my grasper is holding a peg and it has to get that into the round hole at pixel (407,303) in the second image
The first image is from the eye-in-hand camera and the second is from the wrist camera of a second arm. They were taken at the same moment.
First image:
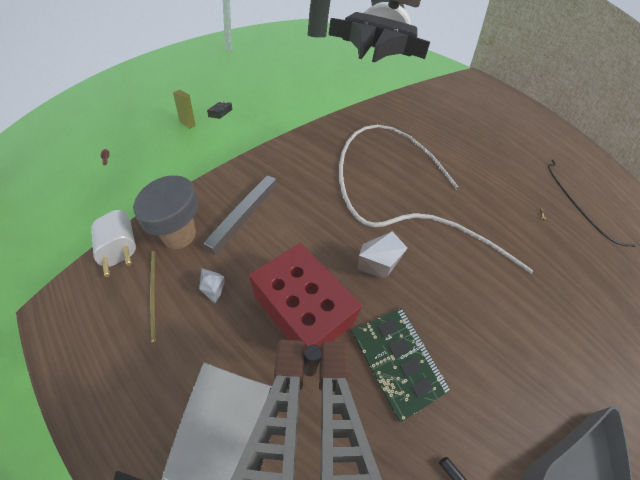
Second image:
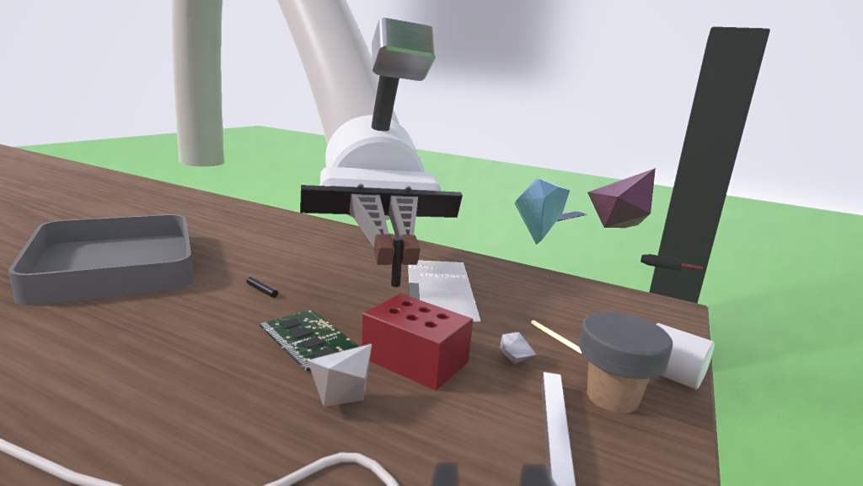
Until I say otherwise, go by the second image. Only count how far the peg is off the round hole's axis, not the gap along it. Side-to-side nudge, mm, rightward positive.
7.6 mm
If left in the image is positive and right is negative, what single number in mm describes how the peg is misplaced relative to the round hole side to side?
+7.6 mm
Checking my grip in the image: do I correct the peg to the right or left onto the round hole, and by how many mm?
Right, 7.6 mm
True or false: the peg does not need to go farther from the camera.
True
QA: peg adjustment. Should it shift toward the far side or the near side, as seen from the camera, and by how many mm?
Near side, 24.7 mm
